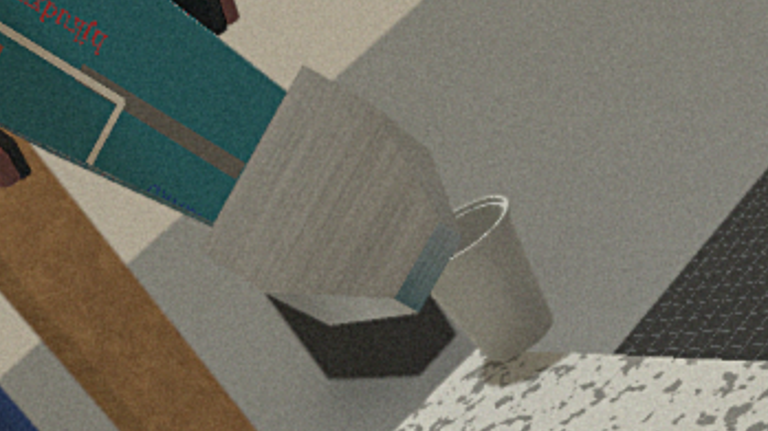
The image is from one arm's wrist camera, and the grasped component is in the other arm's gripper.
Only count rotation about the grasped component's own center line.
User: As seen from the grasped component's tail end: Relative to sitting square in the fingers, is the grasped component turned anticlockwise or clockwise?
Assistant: Clockwise
